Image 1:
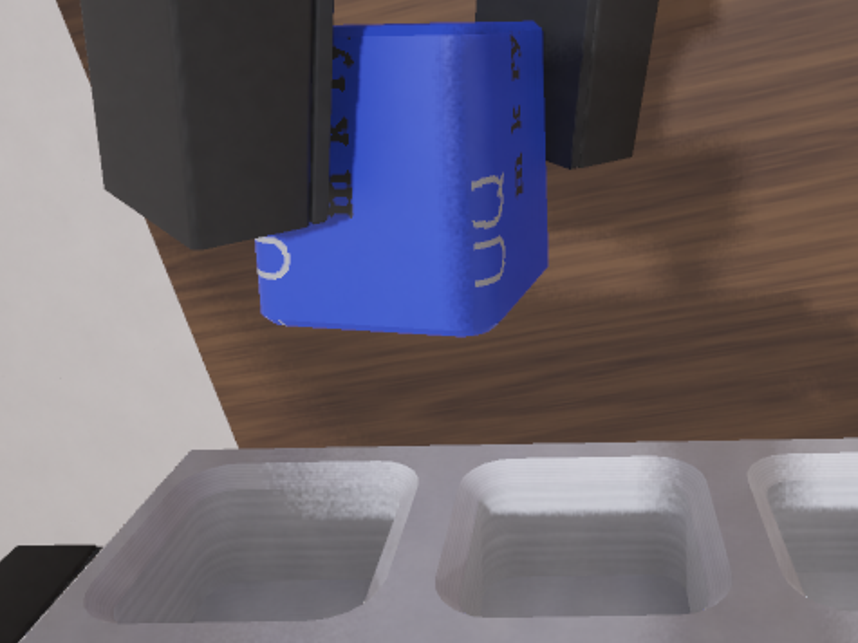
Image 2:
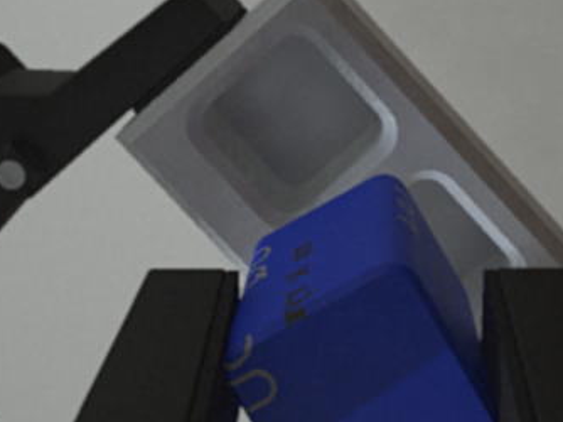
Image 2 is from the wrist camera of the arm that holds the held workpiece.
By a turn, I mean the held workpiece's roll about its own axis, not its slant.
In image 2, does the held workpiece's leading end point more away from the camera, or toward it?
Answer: Away
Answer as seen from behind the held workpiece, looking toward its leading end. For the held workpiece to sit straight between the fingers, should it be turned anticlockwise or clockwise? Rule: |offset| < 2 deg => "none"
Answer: Clockwise
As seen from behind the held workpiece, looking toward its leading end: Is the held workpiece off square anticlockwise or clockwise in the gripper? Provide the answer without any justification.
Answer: Anticlockwise
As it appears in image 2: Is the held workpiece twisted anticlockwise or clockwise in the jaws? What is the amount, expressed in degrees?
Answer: Anticlockwise, 29 deg
